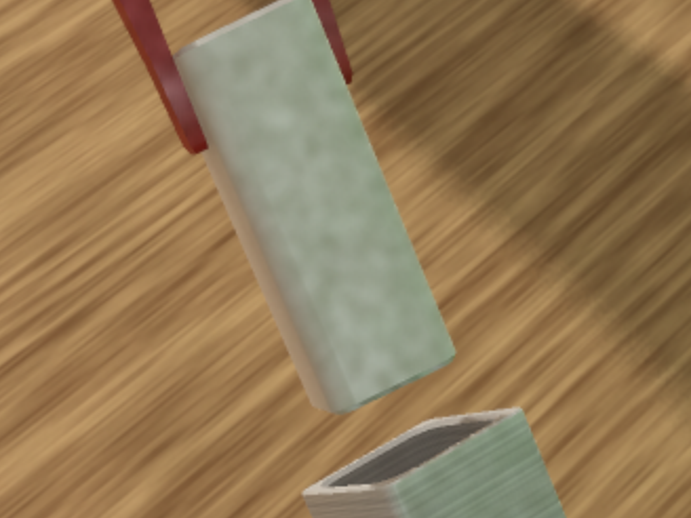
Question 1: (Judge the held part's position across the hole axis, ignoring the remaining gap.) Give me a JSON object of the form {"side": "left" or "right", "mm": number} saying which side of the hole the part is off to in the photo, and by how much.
{"side": "right", "mm": 0.6}
